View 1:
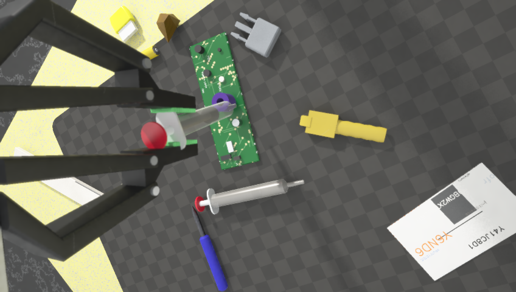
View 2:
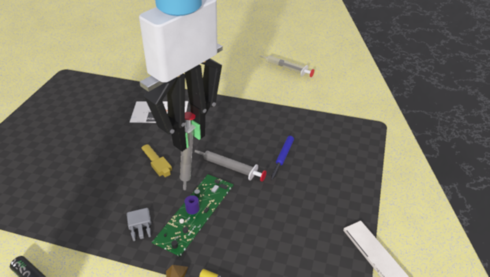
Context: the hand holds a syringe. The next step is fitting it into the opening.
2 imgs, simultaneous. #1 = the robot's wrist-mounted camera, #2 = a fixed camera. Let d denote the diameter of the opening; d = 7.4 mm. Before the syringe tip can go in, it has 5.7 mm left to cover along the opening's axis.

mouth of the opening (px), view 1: (220, 102)
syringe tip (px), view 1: (234, 105)
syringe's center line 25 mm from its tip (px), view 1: (222, 110)
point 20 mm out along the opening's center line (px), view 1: (209, 100)
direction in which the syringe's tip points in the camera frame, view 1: [0.32, -0.27, 0.91]
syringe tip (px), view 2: (184, 189)
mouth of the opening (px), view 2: (191, 200)
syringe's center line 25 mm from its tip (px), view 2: (185, 173)
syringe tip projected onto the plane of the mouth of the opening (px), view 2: (185, 192)
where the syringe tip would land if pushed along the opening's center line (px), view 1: (237, 106)
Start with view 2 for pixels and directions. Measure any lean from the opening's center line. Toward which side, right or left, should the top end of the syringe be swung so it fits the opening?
left
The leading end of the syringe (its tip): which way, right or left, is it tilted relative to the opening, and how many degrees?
Left, 9.1°
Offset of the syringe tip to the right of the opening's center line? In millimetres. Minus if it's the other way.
-6
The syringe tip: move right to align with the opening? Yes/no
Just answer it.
yes
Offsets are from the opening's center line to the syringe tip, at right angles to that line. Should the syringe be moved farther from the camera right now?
No
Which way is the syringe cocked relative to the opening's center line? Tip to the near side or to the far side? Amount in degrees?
near side, 5.6°
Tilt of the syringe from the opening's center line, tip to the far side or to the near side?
near side
